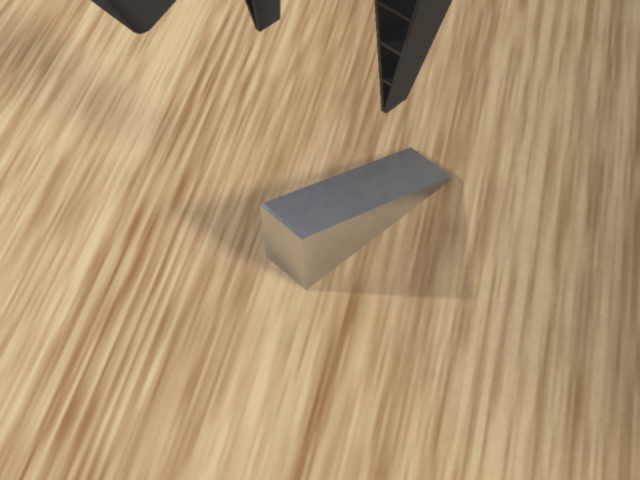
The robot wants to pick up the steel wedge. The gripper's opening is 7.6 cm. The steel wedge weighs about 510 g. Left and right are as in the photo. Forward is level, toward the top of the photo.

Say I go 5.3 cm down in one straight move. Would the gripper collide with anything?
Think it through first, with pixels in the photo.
Path of the gripper's tip: (328, 62) to (331, 146)
Height above the table: 9.6 cm to 4.4 cm
Nothing is in the way.
Answer: No.
